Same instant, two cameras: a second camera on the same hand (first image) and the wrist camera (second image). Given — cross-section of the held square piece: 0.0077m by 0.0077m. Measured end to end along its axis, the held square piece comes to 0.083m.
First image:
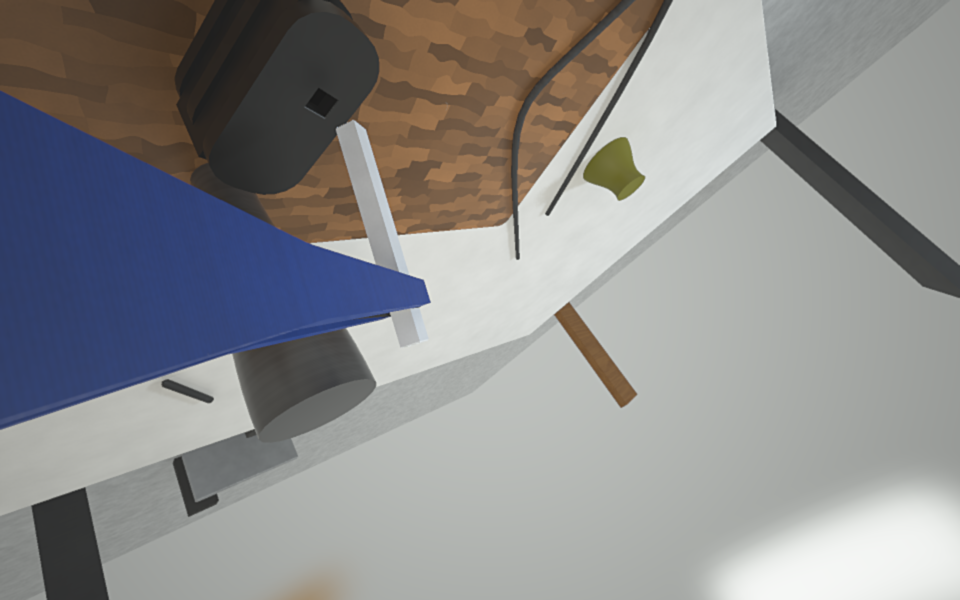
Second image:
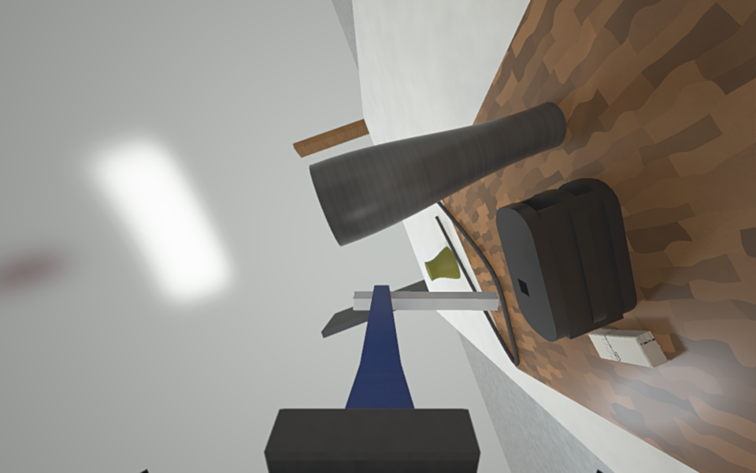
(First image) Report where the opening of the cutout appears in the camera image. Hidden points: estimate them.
[321, 103]

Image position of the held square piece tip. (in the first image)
[350, 128]

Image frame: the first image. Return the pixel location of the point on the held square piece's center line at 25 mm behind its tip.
[369, 191]

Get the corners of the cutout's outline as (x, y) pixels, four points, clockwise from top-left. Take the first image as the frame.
[318, 88], [338, 100], [324, 118], [305, 107]

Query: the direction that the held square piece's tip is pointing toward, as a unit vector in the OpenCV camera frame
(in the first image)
[-0.30, -0.95, 0.07]

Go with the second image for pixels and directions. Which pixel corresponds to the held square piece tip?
[496, 300]

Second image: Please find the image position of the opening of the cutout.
[523, 287]

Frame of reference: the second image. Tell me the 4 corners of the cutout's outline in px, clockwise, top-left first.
[517, 278], [525, 283], [529, 297], [520, 291]

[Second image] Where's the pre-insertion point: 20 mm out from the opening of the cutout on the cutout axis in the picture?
[491, 300]

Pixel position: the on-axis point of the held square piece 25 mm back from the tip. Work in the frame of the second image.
[453, 300]

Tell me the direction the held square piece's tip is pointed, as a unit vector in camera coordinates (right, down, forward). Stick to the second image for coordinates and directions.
[1.00, 0.00, 0.00]

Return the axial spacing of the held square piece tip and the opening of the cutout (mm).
16.0

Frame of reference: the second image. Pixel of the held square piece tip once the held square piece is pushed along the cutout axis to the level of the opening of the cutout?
[521, 291]

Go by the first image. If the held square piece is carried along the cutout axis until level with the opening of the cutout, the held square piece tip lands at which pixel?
[333, 100]

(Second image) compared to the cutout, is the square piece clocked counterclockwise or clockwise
clockwise

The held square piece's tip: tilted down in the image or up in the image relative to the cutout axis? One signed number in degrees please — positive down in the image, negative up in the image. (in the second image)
20

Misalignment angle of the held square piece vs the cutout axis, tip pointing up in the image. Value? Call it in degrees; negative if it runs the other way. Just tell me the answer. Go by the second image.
-20

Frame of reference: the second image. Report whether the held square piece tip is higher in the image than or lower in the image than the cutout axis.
Lower

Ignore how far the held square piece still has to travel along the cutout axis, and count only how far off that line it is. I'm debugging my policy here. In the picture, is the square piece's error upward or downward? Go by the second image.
Downward

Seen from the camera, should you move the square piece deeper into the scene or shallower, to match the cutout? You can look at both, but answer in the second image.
Shallower

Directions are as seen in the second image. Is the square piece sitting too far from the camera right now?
Yes

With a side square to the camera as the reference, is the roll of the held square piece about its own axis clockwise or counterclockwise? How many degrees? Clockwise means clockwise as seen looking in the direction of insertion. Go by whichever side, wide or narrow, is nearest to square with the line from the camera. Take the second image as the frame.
Can't tell exactly from this view: somewhere between 39° clockwise and 5° clockwise. I'd look again from closer, or from another side.

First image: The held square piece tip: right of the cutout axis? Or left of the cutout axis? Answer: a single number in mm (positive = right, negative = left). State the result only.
4.3

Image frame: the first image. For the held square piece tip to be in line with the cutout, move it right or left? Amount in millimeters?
4.3 mm left

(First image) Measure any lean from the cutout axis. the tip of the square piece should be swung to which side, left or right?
left

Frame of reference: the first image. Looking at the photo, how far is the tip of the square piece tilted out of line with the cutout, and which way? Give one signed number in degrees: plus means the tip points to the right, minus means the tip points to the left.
15°

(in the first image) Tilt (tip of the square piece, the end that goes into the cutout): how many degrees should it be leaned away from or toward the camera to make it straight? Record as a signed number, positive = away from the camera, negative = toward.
15°

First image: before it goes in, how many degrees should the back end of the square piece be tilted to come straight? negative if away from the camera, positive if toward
+15°
